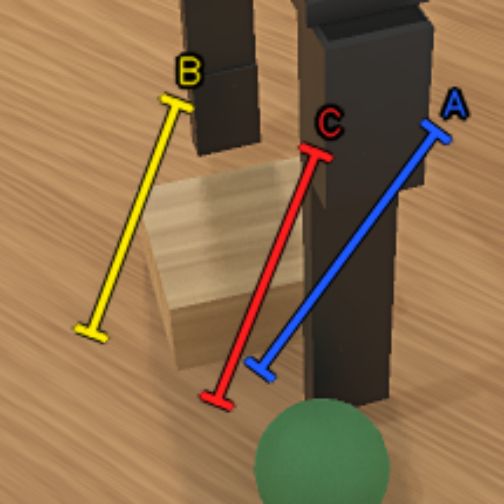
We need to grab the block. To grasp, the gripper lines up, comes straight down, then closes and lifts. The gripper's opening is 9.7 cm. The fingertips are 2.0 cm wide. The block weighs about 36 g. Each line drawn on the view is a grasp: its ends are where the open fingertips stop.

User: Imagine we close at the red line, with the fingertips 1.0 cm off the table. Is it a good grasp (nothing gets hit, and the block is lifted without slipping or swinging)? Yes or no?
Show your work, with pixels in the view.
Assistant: Open fingertips: (216, 400) and (316, 152)
Way in: clear.
The fingers overlap it by 1.4 cm from their tips.
Width at the pads: 6.2 cm
Once gripped, the pads press on it about 10° from head-on.
Weight: about 36 g
Center of mass: (250, 258), 0.7 cm horizontally from the middle of where it's gripped
The pads can hold that.
Answer: Yes
